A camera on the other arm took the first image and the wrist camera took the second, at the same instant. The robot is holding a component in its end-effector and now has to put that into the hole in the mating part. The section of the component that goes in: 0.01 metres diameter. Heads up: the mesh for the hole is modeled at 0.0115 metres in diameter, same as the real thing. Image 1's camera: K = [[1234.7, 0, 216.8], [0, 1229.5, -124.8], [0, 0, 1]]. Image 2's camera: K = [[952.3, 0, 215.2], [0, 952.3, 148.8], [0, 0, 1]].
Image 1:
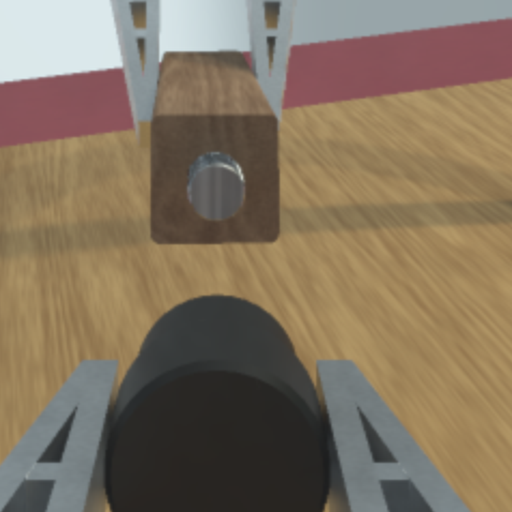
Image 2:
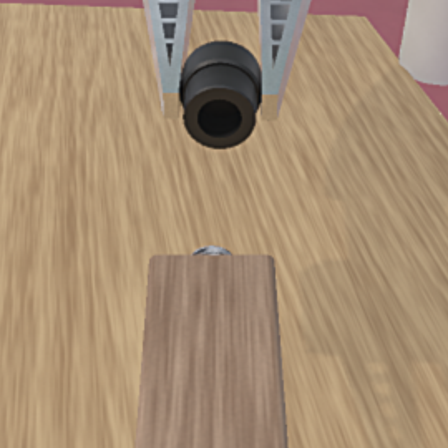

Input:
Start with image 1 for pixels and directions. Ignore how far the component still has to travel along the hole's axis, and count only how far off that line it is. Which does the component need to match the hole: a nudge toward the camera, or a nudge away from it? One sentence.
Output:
It needs a nudge away from the camera.
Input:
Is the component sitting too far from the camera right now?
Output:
No
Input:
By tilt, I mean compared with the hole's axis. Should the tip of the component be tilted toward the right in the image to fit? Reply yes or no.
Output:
no
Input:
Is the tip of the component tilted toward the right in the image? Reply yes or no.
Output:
yes
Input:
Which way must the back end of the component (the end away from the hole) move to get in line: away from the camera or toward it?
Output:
Toward it
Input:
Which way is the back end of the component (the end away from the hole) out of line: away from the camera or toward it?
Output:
Away from the camera
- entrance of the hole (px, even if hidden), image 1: [217, 374]
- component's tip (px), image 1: [216, 192]
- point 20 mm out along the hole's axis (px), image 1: [217, 313]
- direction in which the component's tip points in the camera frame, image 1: [0.03, -0.03, -1.00]
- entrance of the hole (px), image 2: [219, 118]
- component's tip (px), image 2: [211, 264]
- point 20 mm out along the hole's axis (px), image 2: [217, 161]
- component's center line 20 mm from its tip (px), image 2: [211, 337]
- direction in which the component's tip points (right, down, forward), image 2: [0.00, -0.55, 0.83]
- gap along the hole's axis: 64.2 mm
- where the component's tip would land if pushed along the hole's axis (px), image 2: [219, 103]
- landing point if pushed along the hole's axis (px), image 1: [216, 336]
